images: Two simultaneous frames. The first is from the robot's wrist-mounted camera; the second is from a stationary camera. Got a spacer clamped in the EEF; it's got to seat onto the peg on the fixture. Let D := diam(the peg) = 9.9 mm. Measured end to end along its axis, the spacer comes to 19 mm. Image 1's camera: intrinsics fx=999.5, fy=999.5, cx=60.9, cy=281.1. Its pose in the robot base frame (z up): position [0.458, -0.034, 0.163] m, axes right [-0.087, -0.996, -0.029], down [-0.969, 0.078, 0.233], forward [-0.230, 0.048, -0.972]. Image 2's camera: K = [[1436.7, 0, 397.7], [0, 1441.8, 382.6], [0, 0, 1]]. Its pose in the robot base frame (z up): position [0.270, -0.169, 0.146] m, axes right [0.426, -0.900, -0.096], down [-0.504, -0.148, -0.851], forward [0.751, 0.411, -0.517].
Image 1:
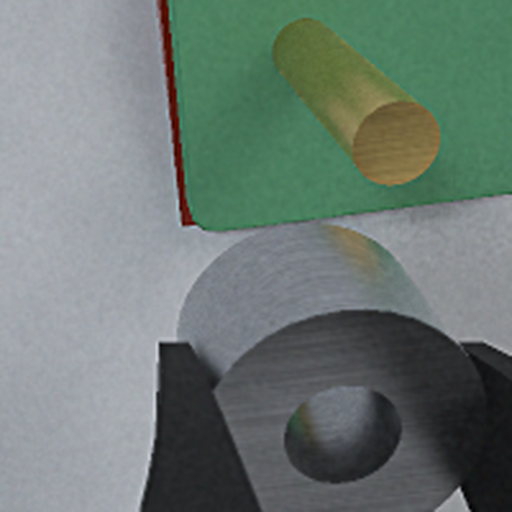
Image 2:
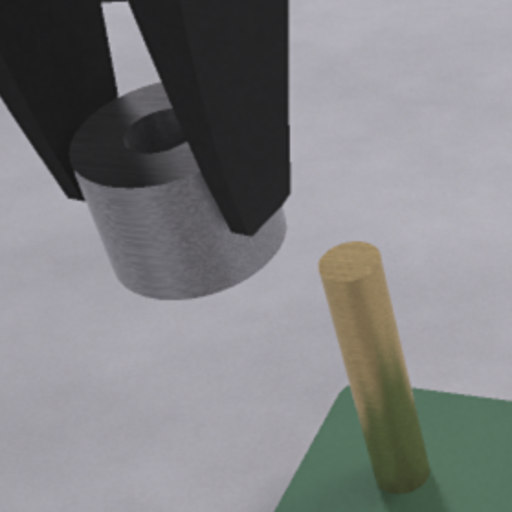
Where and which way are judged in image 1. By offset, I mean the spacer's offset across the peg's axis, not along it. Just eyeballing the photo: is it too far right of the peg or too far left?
It's too far left.

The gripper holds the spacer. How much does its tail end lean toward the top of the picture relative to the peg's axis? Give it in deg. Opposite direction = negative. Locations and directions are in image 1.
0

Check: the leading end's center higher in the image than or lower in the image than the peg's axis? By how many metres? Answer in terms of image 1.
0.0169 m lower

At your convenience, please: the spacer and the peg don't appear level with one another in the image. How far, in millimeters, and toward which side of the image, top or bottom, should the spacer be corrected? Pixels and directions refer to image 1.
Toward the top, 16.9 mm
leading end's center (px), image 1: (296, 332)
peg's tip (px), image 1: (396, 144)
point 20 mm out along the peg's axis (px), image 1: (459, 208)
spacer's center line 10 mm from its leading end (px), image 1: (317, 381)
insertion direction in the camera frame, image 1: [0.00, -0.43, 0.90]
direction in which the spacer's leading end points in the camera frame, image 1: [-0.01, -0.44, 0.90]
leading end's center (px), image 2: (199, 242)
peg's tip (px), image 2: (349, 261)
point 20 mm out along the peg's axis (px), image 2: (322, 153)
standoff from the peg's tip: 0.0137 m
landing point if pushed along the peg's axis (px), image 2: (223, 314)
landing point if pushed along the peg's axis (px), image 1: (271, 278)
